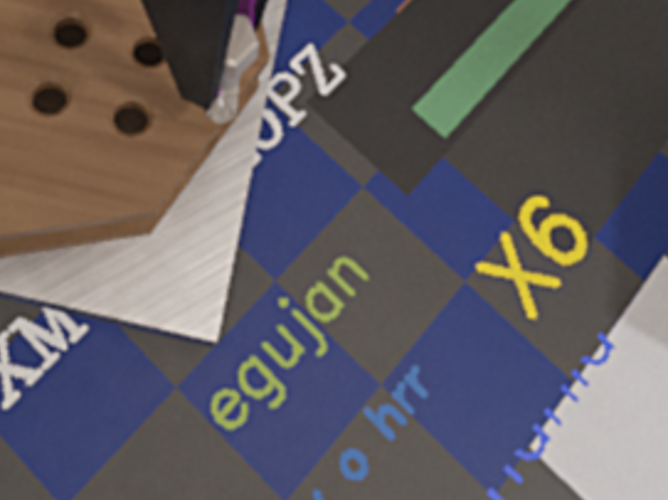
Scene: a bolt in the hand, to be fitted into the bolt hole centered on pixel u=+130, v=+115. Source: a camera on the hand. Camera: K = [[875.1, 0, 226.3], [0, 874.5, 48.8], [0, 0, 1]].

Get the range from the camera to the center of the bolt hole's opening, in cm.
21.7 cm
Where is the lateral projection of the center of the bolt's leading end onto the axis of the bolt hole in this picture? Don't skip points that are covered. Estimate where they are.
[131, 98]
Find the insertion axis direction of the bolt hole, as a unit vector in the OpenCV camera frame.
[-0.12, 0.43, 0.90]
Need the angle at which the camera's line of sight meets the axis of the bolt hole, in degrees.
21 degrees
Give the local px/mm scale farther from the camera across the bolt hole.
3.8
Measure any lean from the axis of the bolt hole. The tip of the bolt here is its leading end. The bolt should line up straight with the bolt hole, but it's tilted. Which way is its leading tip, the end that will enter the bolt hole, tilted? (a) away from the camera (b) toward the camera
b
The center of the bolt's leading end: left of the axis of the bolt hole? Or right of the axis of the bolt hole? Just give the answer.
Right
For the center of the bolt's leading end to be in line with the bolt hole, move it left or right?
Left
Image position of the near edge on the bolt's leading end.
[218, 123]
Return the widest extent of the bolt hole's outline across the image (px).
36 px
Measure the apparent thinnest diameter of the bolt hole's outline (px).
33 px
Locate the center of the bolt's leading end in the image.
[220, 108]
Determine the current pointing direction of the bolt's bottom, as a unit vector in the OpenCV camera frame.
[-0.03, 0.53, 0.85]
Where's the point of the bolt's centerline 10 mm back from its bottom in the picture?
[221, 88]
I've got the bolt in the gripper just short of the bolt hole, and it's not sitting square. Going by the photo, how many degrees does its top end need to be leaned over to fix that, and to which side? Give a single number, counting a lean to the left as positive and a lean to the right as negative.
-6°
